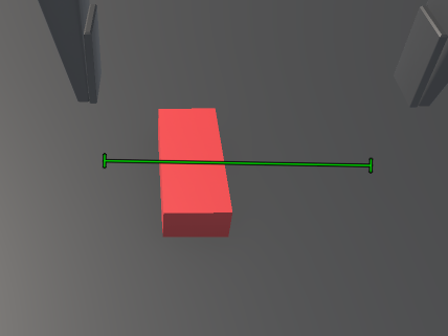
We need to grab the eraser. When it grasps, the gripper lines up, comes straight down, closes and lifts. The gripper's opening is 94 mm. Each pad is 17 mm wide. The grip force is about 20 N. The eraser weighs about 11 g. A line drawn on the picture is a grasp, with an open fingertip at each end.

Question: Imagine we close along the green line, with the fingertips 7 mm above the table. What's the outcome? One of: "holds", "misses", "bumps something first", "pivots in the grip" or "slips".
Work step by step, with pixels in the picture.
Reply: Open fingertips: (104, 160) and (370, 165)
Way in: clear.
The fingers overlap it by 5 mm from their tips.
Width at the pads: 21 mm
Once gripped, the pads press on it head-on.
Weight: about 11 g
Center of mass: (190, 168), 2 mm horizontally from the middle of where it's gripped
The pads can hold that.
Answer: holds
